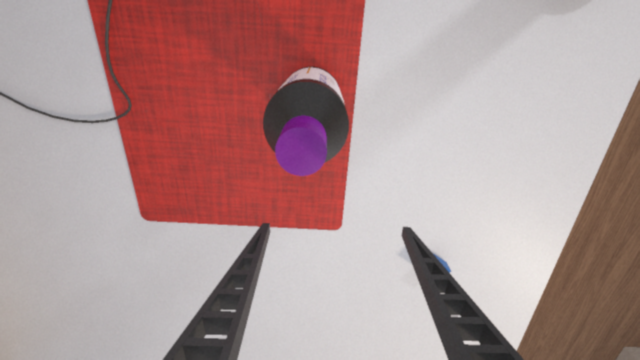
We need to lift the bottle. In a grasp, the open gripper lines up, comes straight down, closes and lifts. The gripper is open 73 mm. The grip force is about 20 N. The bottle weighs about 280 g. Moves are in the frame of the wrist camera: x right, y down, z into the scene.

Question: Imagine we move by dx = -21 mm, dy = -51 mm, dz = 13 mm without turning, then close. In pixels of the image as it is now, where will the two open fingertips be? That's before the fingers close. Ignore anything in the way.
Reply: (239, 139) and (361, 142)

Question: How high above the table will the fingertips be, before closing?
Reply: 154 mm

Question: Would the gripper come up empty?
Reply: No

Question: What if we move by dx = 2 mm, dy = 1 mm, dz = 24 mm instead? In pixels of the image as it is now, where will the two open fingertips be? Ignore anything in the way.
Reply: (280, 223) and (394, 226)

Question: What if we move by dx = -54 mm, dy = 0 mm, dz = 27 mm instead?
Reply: (193, 221) and (307, 223)

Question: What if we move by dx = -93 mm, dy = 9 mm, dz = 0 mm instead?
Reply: (102, 244) and (234, 247)

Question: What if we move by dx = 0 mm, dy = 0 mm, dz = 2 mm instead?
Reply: (270, 227) and (400, 230)
